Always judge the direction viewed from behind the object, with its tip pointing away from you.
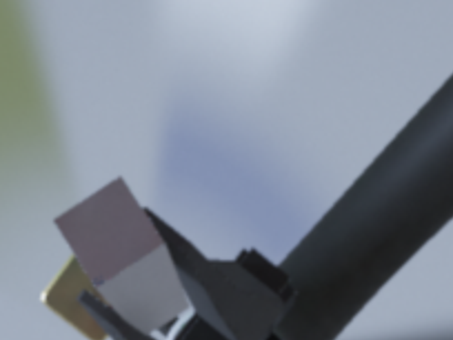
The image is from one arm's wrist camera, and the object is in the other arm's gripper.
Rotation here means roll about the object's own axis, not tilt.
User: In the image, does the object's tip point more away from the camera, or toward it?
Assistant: toward
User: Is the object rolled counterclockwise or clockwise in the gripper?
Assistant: counterclockwise
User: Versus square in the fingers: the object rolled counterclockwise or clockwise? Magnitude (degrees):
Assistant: 18.6° counterclockwise
